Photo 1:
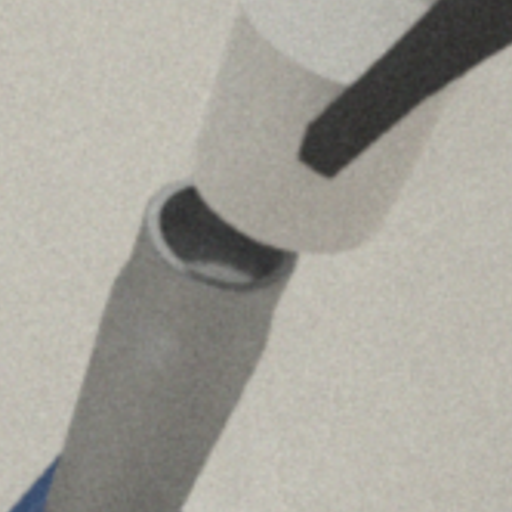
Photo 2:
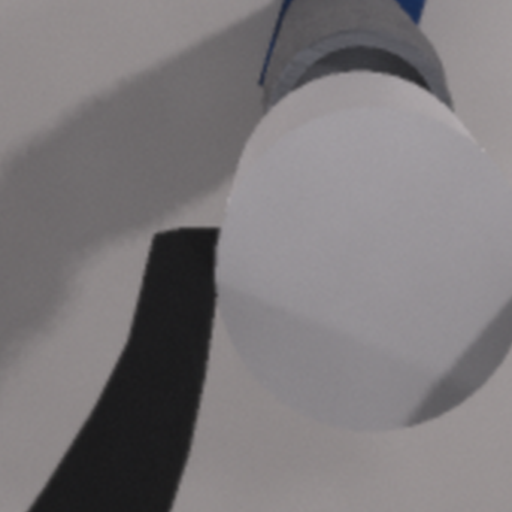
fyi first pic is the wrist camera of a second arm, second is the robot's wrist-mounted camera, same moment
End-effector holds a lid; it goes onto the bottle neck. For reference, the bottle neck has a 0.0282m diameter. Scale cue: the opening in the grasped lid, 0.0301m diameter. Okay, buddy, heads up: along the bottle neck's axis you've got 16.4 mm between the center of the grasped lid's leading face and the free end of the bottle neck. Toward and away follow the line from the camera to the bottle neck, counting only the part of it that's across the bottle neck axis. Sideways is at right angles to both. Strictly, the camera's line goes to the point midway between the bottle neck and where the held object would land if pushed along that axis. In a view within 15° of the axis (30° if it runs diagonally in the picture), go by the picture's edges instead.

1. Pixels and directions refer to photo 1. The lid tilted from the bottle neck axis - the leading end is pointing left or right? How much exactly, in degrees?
Right, 1 degree
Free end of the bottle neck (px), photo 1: [222, 231]
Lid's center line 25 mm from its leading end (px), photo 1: [345, 46]
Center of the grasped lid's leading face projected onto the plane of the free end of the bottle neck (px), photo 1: [258, 247]
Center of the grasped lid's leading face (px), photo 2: [359, 198]
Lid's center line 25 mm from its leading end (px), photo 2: [371, 253]
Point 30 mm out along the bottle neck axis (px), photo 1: [278, 93]
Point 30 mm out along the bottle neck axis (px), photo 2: [371, 172]
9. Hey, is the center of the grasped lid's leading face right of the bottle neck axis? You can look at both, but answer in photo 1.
Yes
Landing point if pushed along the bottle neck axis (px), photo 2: [355, 169]
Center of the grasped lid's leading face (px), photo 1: [289, 178]
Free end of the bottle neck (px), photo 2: [361, 124]
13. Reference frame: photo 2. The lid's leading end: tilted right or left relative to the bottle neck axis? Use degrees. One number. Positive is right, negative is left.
-1
